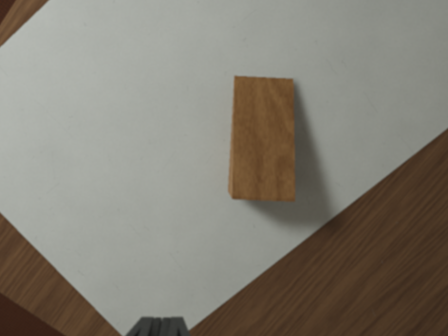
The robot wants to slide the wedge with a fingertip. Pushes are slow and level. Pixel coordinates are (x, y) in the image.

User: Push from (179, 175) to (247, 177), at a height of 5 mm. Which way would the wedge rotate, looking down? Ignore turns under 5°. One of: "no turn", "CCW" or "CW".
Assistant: CCW
